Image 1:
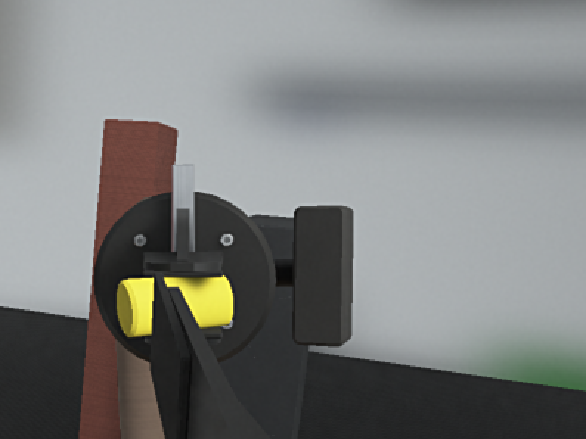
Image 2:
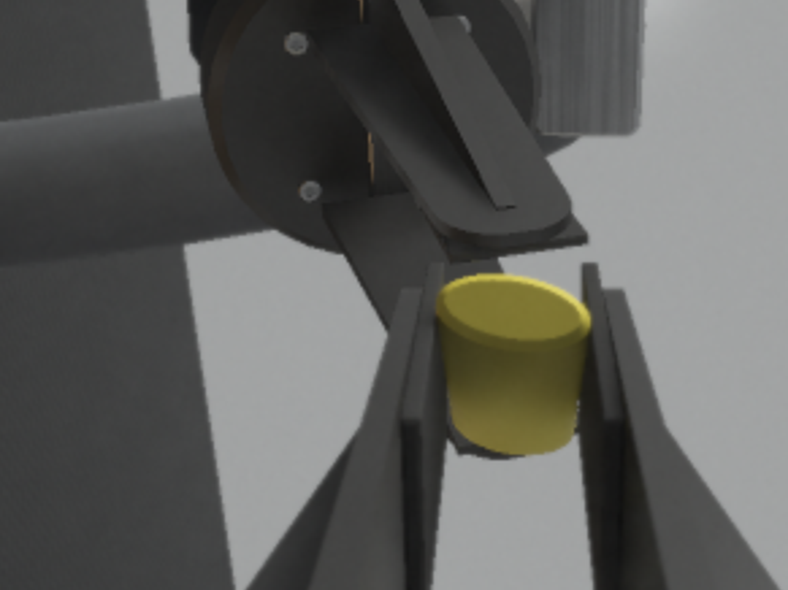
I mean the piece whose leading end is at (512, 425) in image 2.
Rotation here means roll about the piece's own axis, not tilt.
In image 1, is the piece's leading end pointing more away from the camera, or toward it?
Toward
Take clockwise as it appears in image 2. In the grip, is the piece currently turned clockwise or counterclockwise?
Clockwise
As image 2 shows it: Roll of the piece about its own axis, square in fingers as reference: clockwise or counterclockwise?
Clockwise
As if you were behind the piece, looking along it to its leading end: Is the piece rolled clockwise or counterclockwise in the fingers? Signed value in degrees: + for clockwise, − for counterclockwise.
10.0
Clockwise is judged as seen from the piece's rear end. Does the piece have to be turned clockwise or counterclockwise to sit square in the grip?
Counterclockwise
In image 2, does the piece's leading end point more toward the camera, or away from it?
Away
